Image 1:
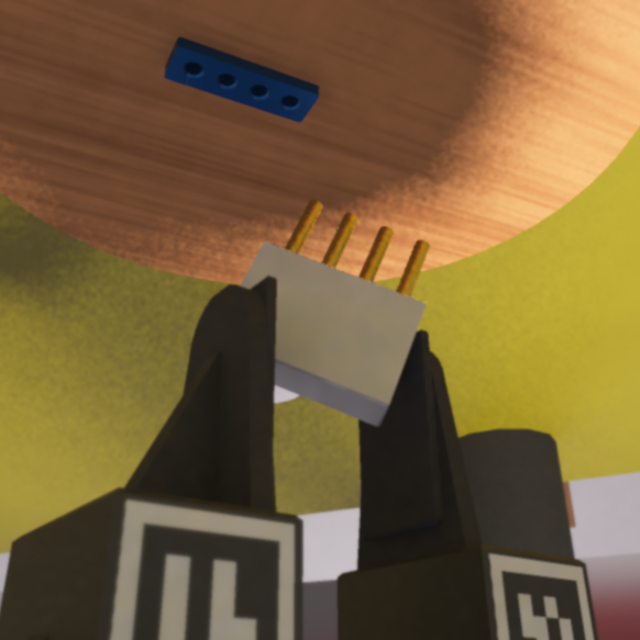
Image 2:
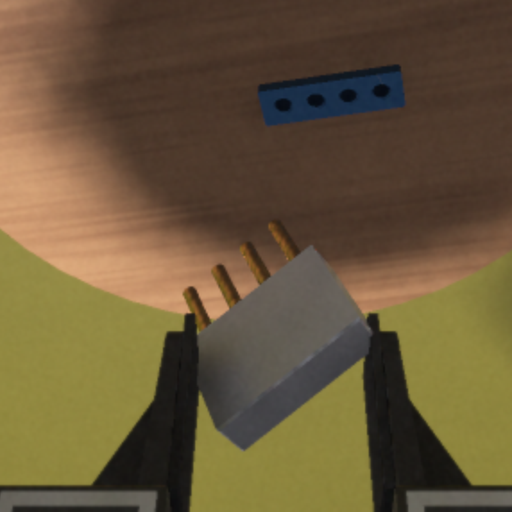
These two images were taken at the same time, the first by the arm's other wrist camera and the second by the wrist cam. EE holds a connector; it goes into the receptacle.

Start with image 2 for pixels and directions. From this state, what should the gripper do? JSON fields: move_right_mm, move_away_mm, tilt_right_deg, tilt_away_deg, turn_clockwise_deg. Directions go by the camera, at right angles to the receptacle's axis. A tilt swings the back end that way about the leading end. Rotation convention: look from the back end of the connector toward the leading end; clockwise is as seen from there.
{"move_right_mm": 14.7, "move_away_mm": -9.9, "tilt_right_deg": -21, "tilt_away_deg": 8, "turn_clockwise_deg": 21}
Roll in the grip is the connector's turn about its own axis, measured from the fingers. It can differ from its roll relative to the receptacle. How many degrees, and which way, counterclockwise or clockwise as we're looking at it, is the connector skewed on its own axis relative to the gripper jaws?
33 degrees counterclockwise
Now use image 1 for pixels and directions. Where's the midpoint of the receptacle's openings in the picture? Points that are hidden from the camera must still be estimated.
[242, 86]
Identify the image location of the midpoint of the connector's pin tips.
[368, 224]
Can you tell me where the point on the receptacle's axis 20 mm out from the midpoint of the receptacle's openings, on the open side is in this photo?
[236, 197]
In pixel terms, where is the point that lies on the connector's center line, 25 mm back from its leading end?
[298, 378]
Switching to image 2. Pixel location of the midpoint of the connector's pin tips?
[232, 258]
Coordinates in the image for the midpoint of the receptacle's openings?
[332, 99]
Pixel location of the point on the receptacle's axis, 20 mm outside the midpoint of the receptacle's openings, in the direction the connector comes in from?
[338, 187]
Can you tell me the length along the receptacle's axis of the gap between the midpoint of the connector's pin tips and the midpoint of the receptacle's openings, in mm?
23.9 mm
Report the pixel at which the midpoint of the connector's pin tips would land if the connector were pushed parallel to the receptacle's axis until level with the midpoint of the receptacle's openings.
[238, 149]
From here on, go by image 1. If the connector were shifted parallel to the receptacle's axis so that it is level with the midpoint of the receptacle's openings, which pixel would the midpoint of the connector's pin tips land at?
[362, 90]
